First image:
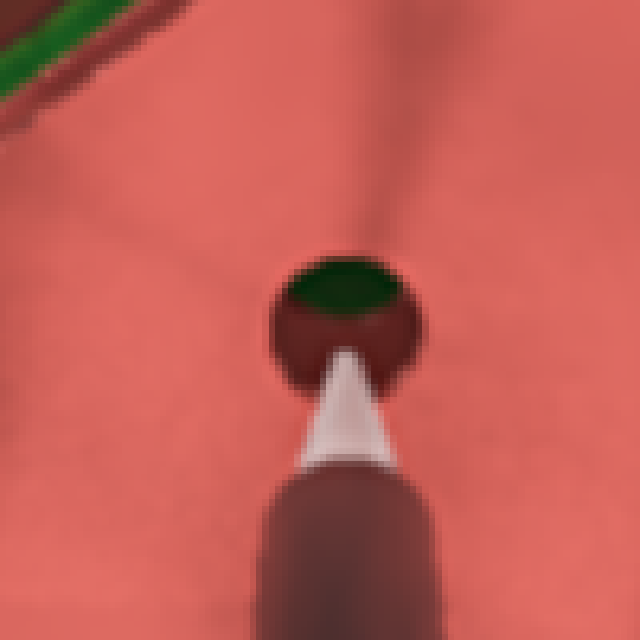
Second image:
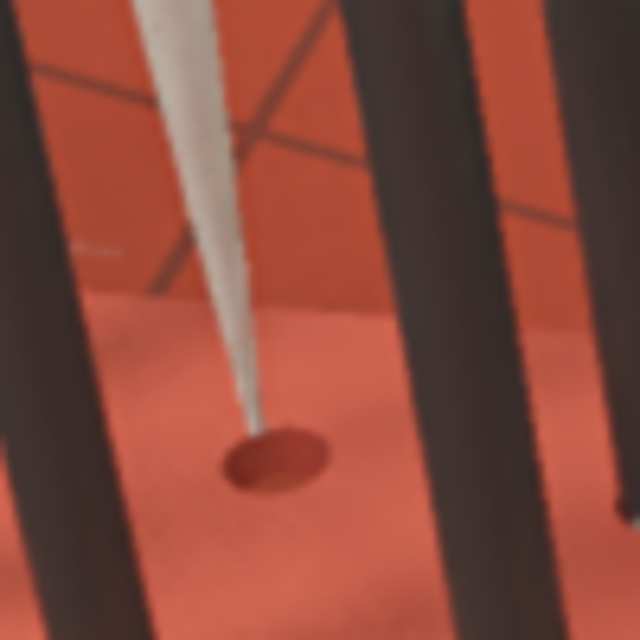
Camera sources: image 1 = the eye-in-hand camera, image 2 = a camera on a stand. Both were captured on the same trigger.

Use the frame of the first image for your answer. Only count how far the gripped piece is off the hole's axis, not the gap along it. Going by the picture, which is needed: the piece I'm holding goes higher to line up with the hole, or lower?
higher
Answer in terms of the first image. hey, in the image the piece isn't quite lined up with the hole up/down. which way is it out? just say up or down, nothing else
down
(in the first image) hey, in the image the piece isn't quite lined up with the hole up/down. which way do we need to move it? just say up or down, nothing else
up
